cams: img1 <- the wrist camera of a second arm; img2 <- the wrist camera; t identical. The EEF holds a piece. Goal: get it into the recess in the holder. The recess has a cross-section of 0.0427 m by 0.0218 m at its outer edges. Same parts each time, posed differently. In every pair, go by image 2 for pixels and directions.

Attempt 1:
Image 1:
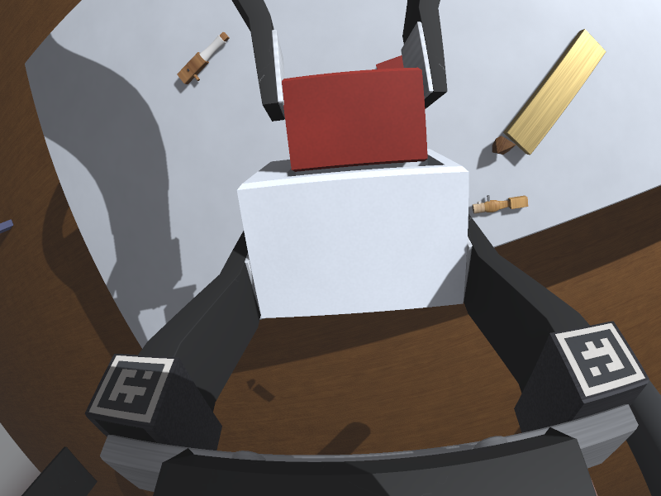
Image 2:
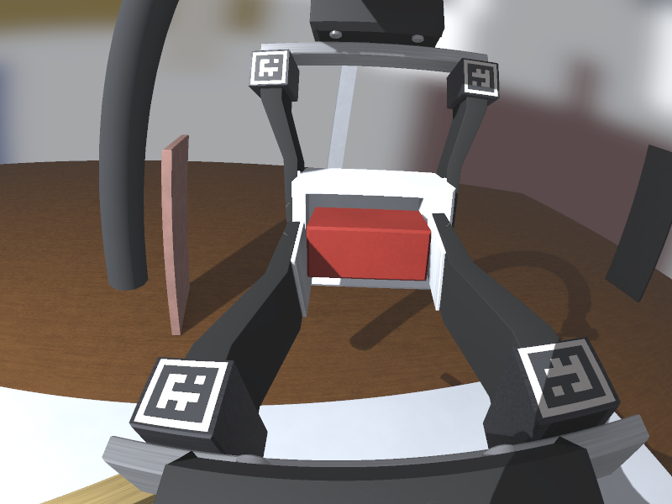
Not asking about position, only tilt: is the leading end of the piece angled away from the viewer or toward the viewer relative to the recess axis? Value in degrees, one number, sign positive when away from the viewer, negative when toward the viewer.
0
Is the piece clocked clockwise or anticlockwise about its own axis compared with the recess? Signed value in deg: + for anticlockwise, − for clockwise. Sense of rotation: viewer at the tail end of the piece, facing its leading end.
0
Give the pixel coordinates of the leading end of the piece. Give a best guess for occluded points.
(366, 230)
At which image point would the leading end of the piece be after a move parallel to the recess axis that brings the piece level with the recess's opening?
(366, 229)
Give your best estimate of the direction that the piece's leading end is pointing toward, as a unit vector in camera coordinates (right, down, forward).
[0.06, -0.35, 0.94]

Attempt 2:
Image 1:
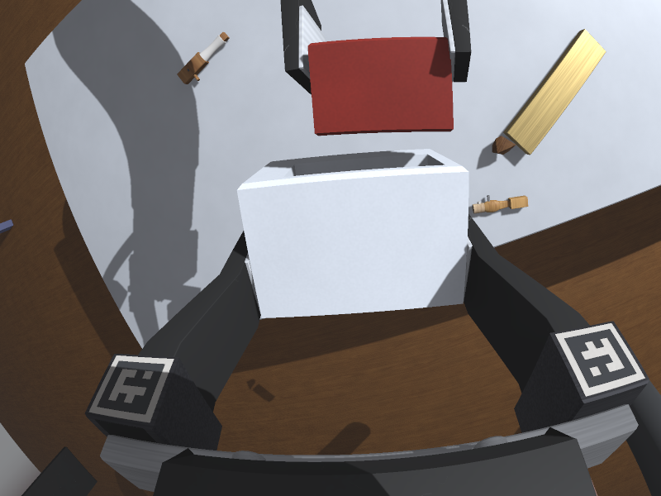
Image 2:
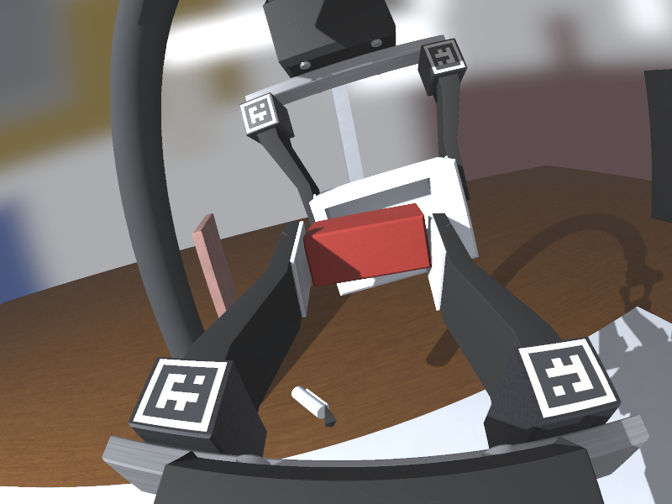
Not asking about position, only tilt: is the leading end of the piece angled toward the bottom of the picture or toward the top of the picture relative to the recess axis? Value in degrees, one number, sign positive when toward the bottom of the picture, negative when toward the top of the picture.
0
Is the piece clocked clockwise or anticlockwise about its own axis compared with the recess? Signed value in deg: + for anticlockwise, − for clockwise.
-6
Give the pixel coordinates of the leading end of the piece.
(369, 233)
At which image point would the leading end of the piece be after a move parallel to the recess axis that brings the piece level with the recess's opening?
(369, 228)
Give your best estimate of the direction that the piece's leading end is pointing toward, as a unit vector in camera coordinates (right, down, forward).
[0.11, -0.27, 0.95]

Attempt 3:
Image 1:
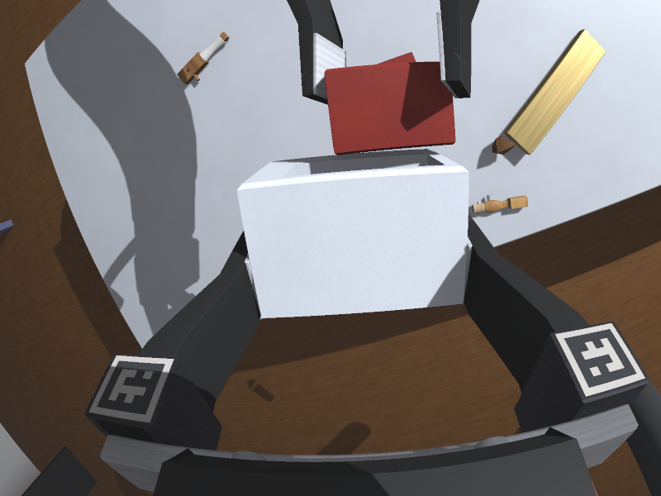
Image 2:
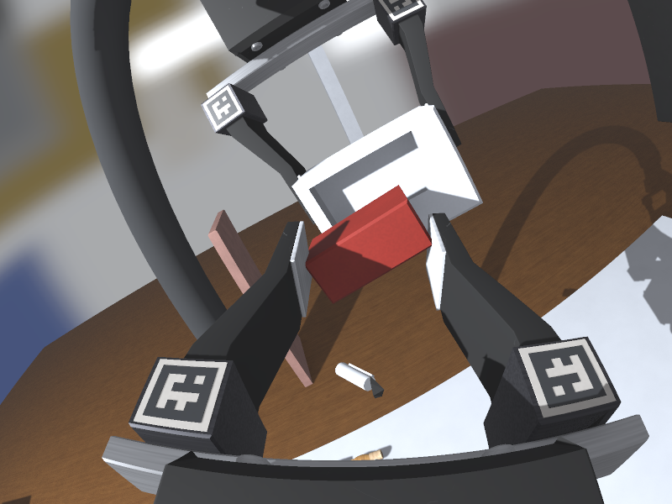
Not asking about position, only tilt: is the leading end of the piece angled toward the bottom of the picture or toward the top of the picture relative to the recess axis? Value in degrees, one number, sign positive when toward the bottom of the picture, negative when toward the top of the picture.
1
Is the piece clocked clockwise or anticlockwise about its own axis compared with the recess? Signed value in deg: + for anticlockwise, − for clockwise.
3
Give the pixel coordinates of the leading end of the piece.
(367, 230)
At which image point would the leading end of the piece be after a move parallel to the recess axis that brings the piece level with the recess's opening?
(367, 227)
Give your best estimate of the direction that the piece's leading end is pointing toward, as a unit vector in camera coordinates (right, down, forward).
[0.06, -0.35, 0.94]
